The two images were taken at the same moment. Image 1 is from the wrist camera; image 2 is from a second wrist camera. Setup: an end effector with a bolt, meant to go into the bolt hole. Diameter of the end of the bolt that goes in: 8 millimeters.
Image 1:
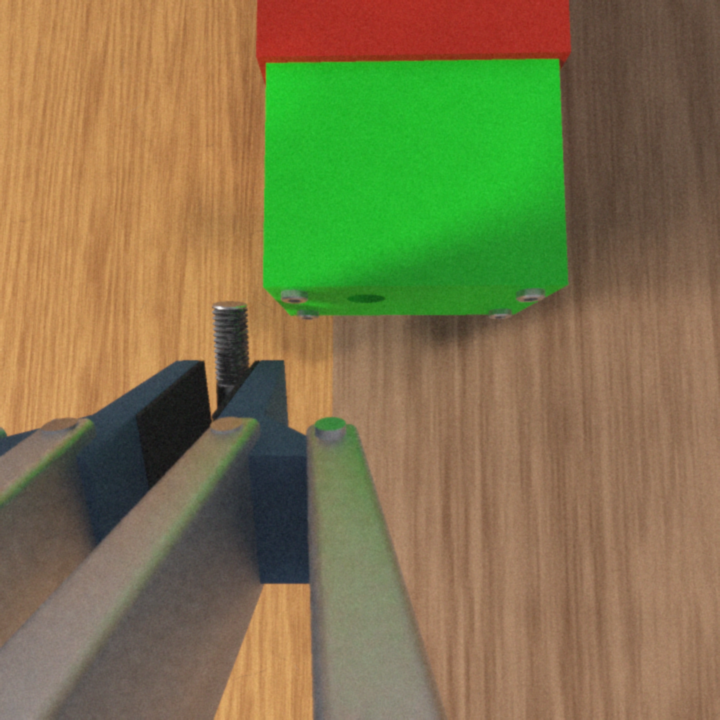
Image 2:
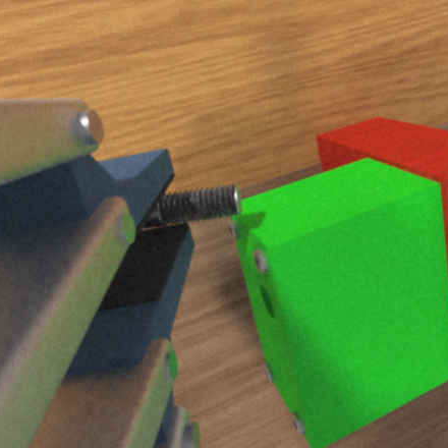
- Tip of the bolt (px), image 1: (229, 303)
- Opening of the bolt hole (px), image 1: (366, 298)
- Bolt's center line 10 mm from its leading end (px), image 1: (231, 347)
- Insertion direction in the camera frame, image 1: [0.00, -1.00, 0.08]
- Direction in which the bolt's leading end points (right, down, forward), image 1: [0.05, -0.95, -0.29]
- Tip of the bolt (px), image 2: (239, 199)
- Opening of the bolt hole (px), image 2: (267, 301)
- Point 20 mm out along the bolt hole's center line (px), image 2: (193, 332)
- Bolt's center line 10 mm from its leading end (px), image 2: (197, 205)
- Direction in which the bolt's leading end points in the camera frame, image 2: [0.99, -0.14, -0.05]
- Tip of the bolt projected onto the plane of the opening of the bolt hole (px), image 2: (245, 197)
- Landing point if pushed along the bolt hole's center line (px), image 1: (230, 297)

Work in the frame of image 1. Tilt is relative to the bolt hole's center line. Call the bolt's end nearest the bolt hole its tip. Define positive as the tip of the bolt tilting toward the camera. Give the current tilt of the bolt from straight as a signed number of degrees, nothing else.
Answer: 22

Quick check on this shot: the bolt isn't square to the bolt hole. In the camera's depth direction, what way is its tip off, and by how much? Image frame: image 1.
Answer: Toward the camera, 22°
